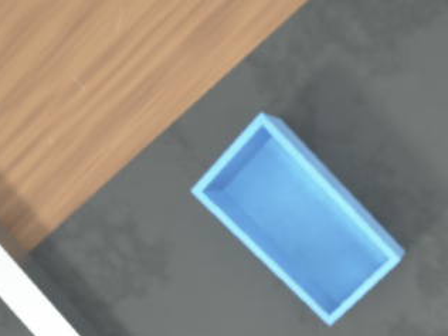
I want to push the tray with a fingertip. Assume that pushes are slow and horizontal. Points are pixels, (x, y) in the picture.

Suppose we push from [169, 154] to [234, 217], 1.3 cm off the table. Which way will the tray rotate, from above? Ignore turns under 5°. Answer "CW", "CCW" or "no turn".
CCW
